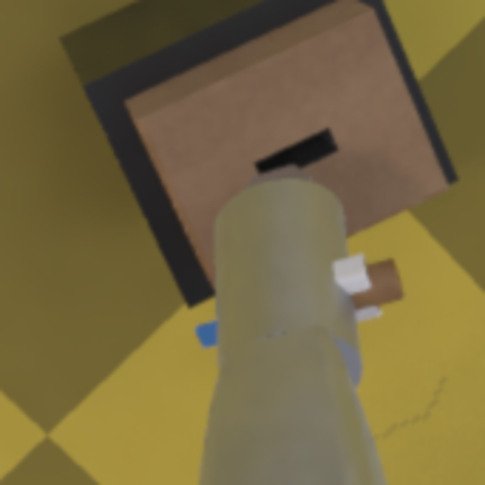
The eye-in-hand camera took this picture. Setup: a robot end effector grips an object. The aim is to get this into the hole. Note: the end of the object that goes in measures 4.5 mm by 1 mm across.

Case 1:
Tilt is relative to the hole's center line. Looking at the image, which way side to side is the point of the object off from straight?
Right

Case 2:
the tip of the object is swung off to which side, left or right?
right

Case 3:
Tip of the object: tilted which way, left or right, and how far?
7° to the right

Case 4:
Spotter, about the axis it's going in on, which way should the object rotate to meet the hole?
Counterclockwise

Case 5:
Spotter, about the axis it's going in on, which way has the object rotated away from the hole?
Clockwise

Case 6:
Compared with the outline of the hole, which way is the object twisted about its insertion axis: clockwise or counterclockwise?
It's twisted clockwise.

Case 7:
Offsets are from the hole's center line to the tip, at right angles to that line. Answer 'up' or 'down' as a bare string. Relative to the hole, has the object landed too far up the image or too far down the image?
down

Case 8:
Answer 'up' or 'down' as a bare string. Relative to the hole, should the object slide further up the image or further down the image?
up

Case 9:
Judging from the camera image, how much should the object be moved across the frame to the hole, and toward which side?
1.6 mm toward the right

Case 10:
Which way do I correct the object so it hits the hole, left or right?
right

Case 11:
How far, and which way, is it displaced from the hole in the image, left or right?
1.6 mm left

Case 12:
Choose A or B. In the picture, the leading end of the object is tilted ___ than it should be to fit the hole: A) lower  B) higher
B
